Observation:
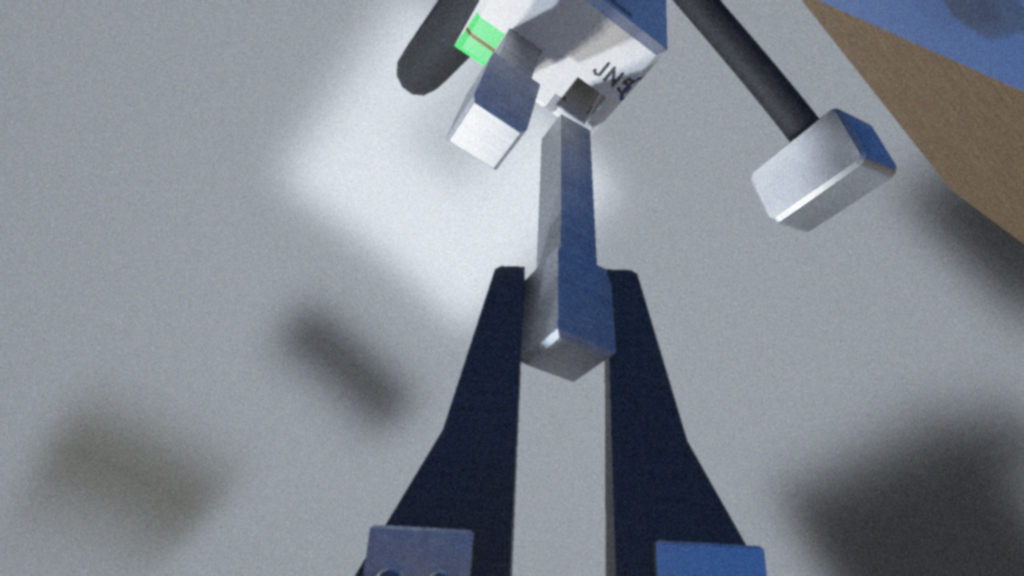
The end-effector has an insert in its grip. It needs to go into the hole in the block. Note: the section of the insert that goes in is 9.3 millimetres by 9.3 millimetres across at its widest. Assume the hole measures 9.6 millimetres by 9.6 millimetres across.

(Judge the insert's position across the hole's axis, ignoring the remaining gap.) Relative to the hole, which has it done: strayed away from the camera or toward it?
away

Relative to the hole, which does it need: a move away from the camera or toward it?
toward

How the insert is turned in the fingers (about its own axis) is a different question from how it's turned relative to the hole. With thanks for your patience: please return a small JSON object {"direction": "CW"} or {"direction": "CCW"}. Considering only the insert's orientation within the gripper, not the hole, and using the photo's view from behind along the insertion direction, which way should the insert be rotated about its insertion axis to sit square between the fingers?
{"direction": "CCW"}

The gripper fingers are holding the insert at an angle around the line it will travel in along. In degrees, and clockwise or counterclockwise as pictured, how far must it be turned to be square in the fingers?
32 degrees, counterclockwise

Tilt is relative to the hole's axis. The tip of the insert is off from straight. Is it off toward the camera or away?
toward

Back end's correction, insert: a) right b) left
b

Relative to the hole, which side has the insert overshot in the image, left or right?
Left
